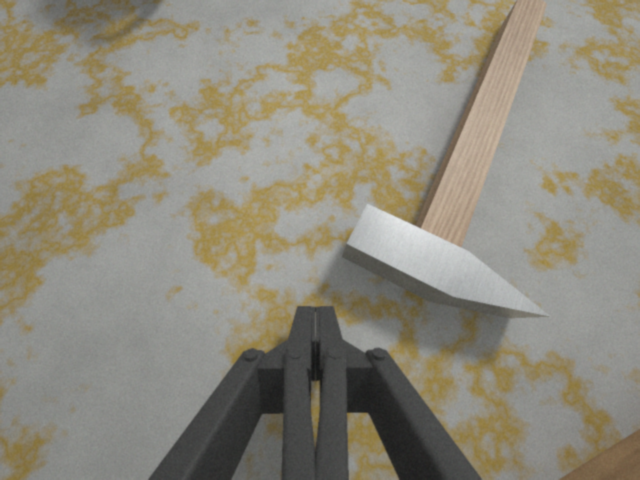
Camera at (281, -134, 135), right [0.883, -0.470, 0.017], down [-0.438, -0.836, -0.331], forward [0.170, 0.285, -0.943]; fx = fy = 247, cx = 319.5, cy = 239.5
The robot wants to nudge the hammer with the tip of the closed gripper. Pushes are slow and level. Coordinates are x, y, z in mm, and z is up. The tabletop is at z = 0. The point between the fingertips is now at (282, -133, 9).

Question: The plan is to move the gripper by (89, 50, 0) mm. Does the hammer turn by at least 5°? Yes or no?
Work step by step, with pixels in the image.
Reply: The push goes from (315, 324) to (407, 173).
In the image, it goes mostly up.
The center of mass is at (431, 236).
The push's line passes left of the center of mass.
Pushing up, left of the center of mass, turns it clockwise.
Answer: Yes

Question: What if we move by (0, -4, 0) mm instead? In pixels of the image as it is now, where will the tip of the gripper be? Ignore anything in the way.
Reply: (319, 332)

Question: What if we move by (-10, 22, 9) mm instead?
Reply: (274, 290)
